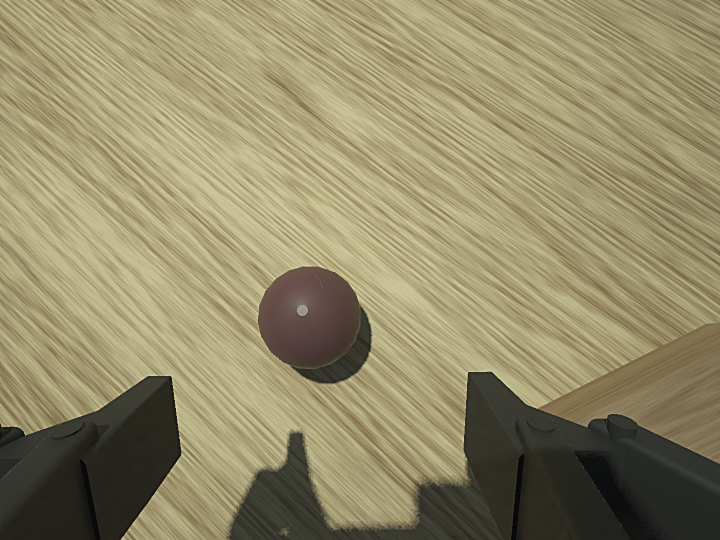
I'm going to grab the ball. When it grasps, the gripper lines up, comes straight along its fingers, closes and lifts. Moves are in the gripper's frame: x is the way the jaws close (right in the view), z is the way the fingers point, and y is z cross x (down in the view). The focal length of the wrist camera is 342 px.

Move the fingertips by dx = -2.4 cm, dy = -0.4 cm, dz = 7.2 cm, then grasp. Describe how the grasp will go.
It's held firmly, and lifts cleanly.
